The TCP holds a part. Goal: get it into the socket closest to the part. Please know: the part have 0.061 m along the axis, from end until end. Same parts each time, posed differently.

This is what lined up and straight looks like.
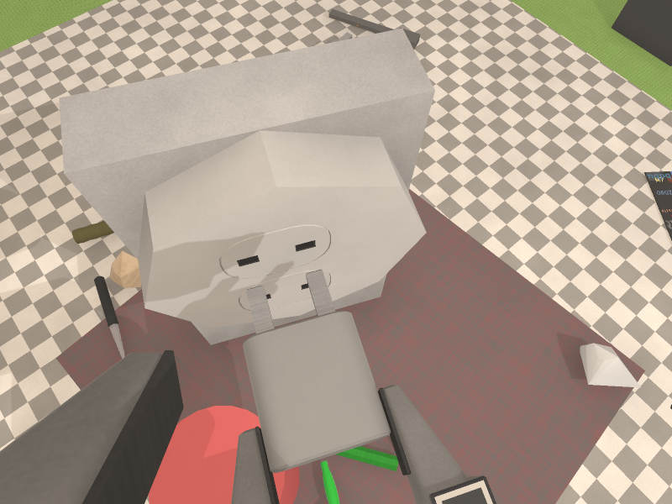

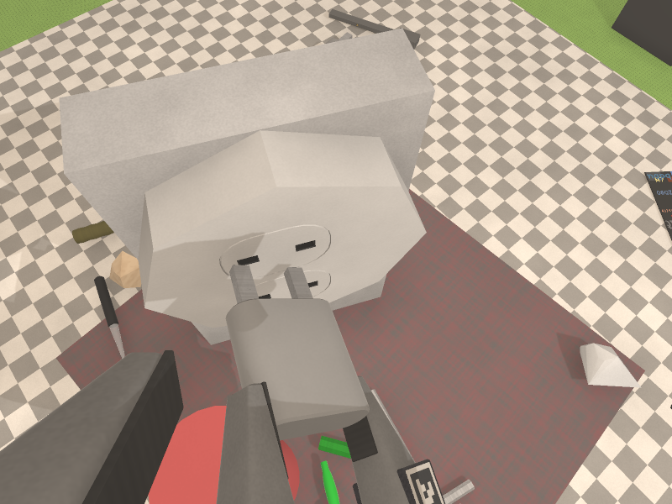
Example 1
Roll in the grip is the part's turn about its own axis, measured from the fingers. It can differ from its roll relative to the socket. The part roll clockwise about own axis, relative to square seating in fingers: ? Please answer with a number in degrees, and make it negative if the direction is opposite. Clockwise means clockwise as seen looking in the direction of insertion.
-15
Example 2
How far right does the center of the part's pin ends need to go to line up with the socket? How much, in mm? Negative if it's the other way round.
+5.2
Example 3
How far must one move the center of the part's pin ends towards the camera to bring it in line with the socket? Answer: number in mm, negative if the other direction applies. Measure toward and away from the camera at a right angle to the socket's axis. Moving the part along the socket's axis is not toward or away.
+2.4
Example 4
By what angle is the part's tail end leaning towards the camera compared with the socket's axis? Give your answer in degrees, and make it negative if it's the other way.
+9
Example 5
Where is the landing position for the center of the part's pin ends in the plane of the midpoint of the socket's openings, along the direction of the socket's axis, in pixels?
(264, 259)
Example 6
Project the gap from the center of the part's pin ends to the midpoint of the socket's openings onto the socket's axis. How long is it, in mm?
3.8 mm

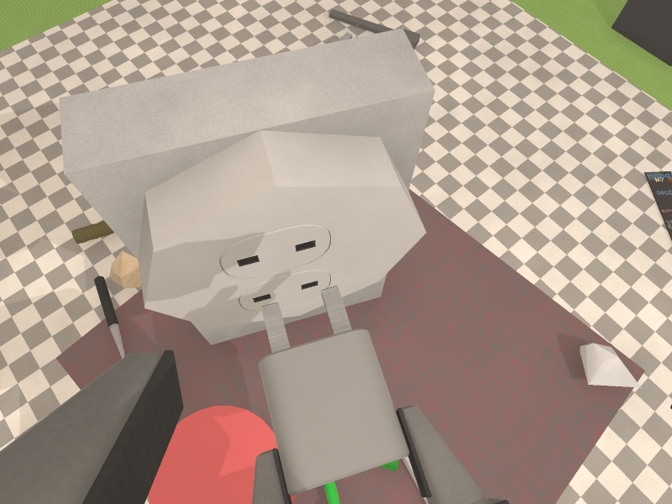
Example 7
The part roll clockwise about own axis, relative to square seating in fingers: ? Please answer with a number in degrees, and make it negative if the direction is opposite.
0
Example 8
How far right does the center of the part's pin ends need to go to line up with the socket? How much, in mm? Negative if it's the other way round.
-3.6
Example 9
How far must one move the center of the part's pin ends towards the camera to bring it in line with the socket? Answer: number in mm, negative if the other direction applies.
+0.8
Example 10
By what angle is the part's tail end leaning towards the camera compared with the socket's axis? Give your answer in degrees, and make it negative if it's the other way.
0
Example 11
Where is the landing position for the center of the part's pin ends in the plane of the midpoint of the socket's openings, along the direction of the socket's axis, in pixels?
(286, 251)
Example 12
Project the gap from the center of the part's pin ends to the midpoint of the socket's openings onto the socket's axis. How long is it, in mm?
19.1 mm

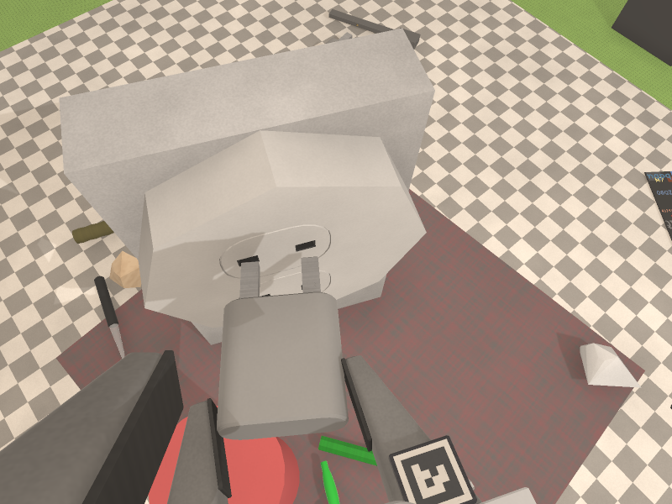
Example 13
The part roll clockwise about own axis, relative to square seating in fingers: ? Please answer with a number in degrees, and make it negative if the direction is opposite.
+1
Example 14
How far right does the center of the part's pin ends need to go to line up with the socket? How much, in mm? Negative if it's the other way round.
-0.3
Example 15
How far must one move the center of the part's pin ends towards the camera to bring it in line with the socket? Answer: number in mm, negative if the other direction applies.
+0.1
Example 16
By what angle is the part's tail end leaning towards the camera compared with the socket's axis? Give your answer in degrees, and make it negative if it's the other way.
+10
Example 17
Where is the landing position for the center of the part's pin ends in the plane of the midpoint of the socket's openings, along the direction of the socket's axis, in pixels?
(278, 253)
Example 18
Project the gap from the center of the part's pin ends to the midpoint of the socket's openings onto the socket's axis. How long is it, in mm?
3.7 mm
